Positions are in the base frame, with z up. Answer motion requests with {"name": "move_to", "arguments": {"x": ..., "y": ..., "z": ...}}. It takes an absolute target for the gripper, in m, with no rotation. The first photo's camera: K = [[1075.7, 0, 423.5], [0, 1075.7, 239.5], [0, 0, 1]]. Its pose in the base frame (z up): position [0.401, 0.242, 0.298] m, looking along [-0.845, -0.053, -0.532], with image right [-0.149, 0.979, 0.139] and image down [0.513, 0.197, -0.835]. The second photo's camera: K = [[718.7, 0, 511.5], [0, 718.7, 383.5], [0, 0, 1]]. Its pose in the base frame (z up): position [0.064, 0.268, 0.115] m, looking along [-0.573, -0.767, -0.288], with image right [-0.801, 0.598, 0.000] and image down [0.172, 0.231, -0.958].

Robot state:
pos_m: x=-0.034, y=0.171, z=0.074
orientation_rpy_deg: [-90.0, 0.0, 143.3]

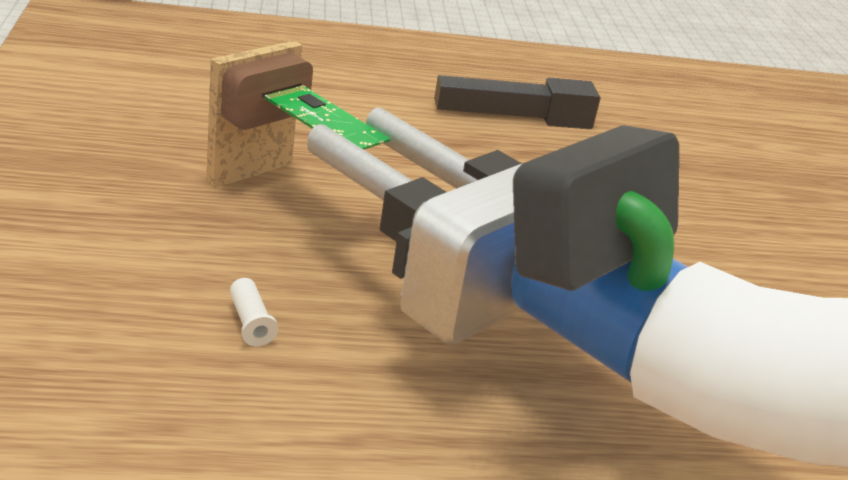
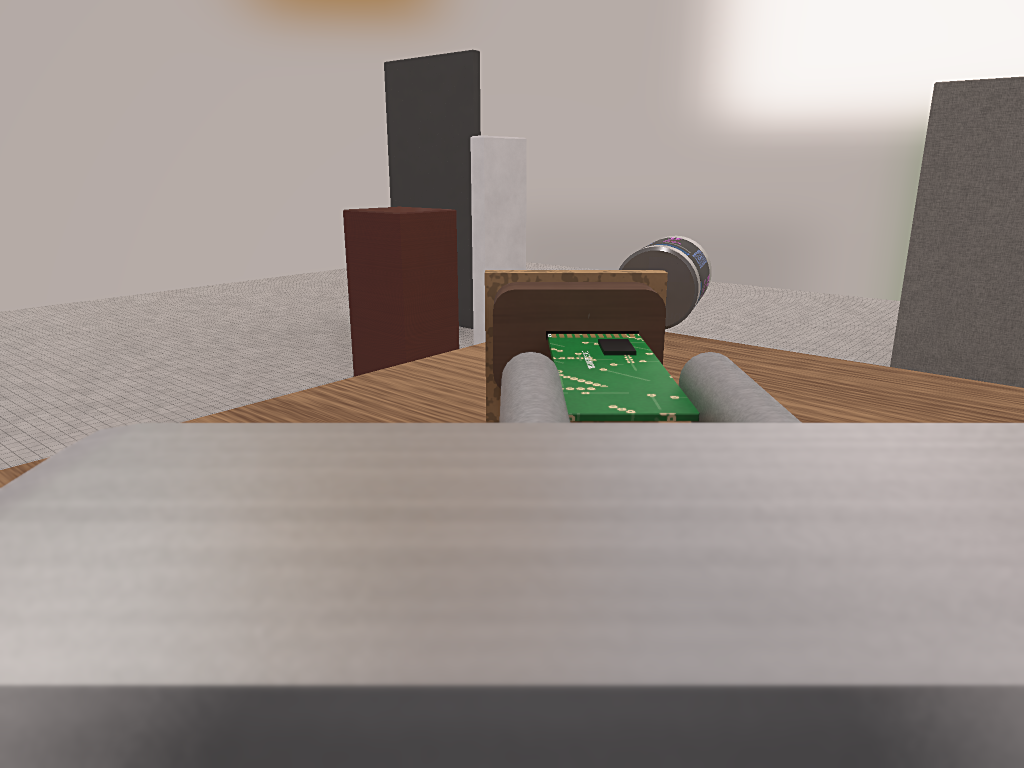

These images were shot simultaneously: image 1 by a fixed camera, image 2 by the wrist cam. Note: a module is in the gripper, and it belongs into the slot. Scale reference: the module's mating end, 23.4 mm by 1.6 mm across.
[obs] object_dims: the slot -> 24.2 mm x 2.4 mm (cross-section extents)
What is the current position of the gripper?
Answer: x=-0.034, y=0.171, z=0.074
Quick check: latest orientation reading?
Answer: [-90.0, 0.0, 143.3]
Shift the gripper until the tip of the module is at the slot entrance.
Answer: {"name": "move_to", "arguments": {"x": -0.035, "y": 0.170, "z": 0.074}}
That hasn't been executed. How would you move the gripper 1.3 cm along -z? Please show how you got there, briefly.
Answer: Now at x=-0.034, y=0.171, z=0.074
Move by x=0.000, y=0.000, z=-0.013
x: -0.034 + 0.000 = -0.034
y: 0.171 + 0.000 = 0.171
z: 0.074 - 0.013 = 0.061
So: {"name": "move_to", "arguments": {"x": -0.034, "y": 0.171, "z": 0.061}}
